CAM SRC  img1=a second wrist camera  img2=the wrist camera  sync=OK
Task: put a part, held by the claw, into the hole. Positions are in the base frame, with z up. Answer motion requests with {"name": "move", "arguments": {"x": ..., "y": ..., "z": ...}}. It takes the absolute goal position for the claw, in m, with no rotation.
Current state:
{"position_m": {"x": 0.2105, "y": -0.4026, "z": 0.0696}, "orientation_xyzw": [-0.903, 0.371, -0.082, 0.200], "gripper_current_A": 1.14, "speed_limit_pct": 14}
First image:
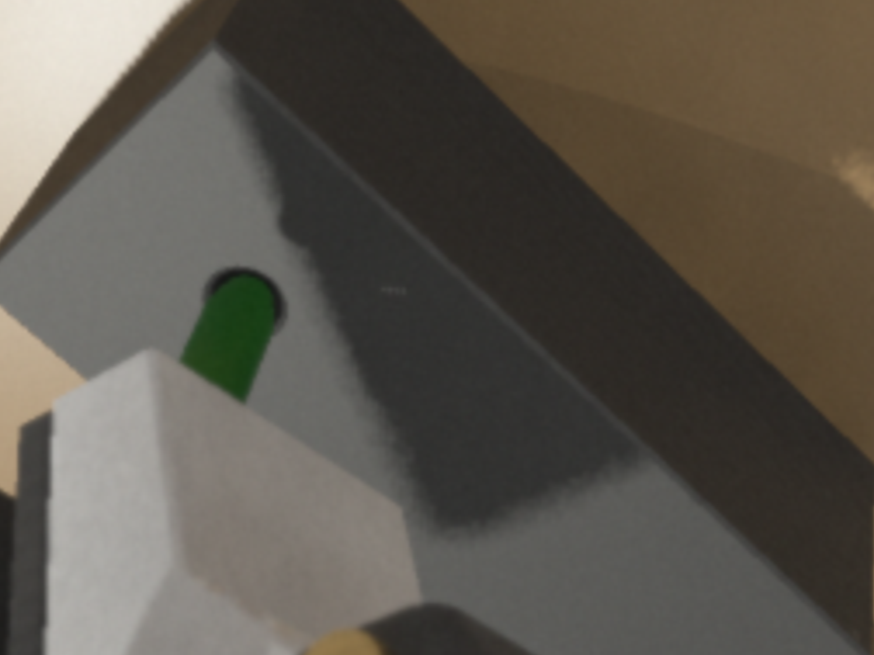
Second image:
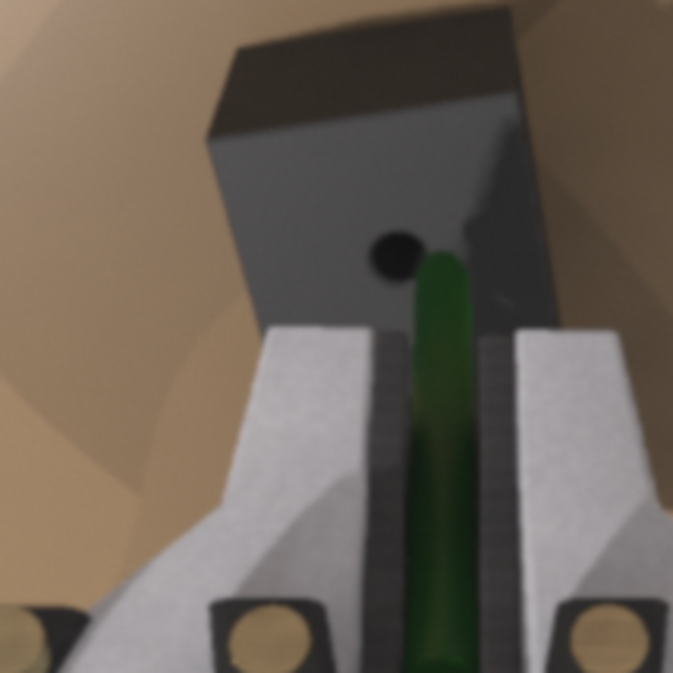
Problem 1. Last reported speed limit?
14%
